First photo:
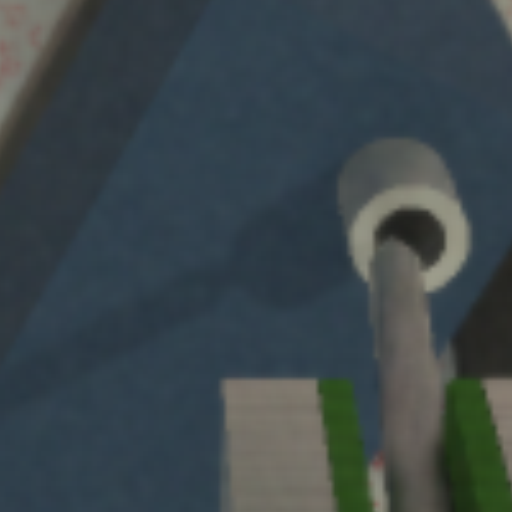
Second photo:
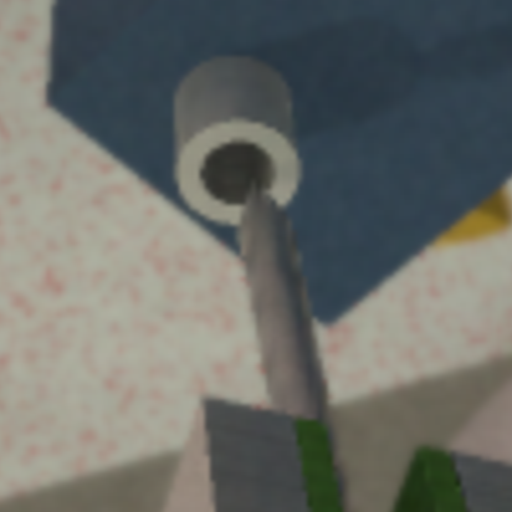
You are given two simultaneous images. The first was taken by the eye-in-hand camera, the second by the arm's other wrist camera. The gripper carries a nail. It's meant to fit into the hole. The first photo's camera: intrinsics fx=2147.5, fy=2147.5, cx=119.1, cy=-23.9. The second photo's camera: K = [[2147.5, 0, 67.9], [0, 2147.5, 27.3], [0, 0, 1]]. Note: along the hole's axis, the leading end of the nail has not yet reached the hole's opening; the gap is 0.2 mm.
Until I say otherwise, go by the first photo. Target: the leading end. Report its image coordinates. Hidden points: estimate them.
(392, 238)
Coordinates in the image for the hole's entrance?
(409, 240)
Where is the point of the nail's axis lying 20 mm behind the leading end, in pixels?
(403, 347)
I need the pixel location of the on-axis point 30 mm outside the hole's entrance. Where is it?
(468, 431)
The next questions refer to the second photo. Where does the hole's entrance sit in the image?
(238, 173)
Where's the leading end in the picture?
(254, 181)
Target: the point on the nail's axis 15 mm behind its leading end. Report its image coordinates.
(280, 304)
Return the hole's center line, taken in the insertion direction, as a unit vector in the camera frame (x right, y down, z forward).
[0.02, -0.48, 0.88]
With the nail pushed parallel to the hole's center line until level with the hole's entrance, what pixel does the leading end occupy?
(254, 180)
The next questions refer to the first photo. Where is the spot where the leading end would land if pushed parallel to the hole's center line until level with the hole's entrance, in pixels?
(391, 238)
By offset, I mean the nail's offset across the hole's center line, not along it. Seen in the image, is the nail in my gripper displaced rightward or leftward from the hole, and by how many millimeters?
Leftward, 1.3 mm
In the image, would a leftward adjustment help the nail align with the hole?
No
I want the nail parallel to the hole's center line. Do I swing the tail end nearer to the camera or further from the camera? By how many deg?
3° further
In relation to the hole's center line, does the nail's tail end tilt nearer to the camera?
yes
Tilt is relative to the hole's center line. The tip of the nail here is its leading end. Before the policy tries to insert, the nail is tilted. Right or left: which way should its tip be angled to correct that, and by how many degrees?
Left, 4 degrees
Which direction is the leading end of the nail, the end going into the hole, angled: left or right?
right
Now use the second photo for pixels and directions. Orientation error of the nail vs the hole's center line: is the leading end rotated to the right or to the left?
left
